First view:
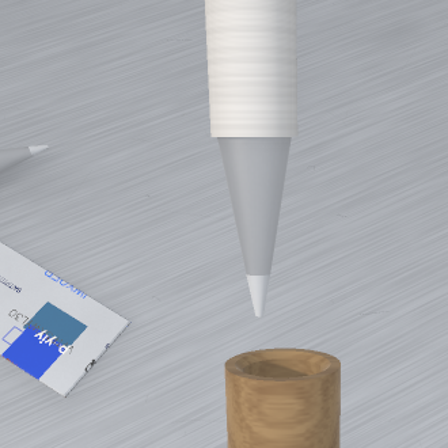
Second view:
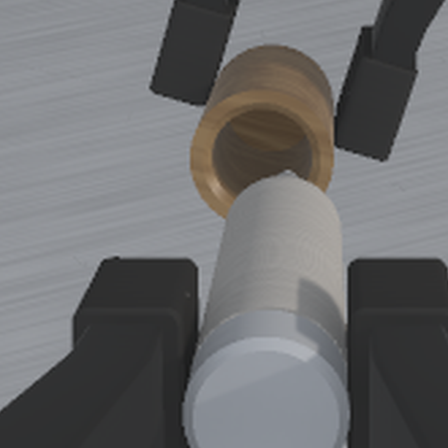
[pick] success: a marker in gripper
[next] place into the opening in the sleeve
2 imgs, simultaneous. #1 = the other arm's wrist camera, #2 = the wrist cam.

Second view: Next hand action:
Shift the marker 5 mm to the left. Then slide it straight in.
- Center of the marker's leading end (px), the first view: (259, 315)
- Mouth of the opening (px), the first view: (282, 363)
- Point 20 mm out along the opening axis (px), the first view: (281, 264)
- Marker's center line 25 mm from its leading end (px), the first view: (255, 184)
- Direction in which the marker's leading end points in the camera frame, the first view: [0.00, 0.94, 0.33]
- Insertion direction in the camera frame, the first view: [0.00, 0.95, 0.32]
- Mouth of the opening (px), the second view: (261, 160)
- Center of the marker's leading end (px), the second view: (288, 174)
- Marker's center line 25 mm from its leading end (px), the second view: (284, 216)
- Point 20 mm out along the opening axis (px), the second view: (255, 191)
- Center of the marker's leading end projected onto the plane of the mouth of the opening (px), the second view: (290, 159)
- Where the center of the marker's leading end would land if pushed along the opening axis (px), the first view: (260, 365)

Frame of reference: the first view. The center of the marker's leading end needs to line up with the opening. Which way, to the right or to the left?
Right

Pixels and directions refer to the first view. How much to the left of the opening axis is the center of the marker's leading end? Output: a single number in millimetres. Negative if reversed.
4

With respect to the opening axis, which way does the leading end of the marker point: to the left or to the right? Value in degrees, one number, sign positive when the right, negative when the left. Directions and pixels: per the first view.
0

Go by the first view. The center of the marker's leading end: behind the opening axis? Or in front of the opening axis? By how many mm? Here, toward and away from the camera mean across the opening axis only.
1 mm in front
